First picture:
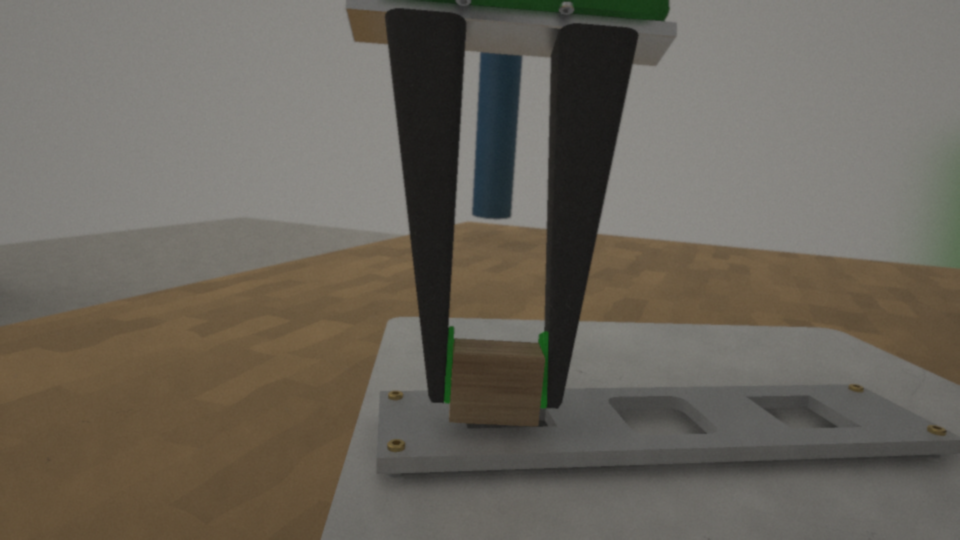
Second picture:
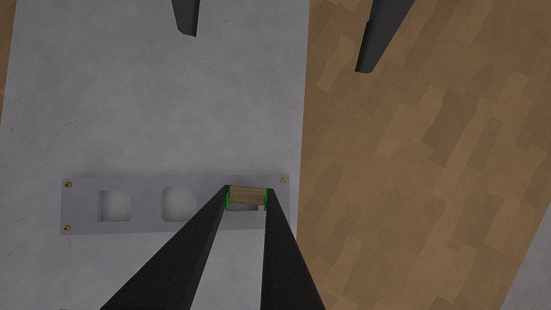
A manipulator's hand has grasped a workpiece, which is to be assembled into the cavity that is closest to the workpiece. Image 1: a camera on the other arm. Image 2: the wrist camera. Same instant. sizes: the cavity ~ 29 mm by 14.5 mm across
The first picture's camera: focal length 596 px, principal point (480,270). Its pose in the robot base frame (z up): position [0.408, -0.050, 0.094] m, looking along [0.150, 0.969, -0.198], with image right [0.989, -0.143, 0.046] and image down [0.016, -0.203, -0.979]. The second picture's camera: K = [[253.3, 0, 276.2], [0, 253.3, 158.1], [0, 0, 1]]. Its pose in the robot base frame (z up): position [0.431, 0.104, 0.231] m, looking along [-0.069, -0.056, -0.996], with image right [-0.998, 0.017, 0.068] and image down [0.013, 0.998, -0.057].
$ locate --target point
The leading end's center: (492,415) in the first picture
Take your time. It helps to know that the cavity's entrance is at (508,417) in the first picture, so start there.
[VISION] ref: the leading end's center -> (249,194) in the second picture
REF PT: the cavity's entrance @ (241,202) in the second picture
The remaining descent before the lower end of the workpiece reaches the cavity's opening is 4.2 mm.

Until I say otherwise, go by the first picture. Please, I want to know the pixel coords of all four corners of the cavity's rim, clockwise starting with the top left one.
(462,408), (545,407), (557,426), (467,428)

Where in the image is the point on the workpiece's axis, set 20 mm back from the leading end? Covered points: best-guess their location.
(497,355)

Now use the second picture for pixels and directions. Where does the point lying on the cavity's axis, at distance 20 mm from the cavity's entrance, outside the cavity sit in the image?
(239,205)

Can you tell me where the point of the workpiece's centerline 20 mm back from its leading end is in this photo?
(247,195)

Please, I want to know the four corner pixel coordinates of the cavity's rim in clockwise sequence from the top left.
(224,194), (258,193), (258,210), (224,211)

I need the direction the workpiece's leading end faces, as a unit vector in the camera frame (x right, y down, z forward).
[-0.05, 0.10, 0.99]

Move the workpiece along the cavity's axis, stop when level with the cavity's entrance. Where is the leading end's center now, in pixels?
(249,194)

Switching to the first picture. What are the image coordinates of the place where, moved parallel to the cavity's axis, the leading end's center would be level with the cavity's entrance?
(491,427)

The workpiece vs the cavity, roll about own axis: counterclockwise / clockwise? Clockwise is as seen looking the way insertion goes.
clockwise

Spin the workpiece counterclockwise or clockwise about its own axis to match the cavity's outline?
counterclockwise

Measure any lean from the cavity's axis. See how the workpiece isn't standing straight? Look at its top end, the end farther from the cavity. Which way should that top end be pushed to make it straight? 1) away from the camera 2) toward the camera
1

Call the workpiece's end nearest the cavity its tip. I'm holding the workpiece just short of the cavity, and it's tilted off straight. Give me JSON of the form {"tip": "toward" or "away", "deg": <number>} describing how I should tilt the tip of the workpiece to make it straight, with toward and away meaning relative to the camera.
{"tip": "toward", "deg": 2.0}

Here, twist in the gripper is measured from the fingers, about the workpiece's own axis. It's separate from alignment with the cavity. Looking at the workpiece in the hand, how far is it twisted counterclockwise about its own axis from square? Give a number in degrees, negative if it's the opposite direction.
0.0

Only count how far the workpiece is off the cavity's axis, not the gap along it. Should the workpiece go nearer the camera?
No

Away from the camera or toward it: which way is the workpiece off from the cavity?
toward

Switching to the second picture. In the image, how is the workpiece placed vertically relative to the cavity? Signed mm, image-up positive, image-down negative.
+7 mm

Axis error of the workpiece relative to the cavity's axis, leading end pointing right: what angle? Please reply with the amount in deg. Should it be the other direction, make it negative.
1.2
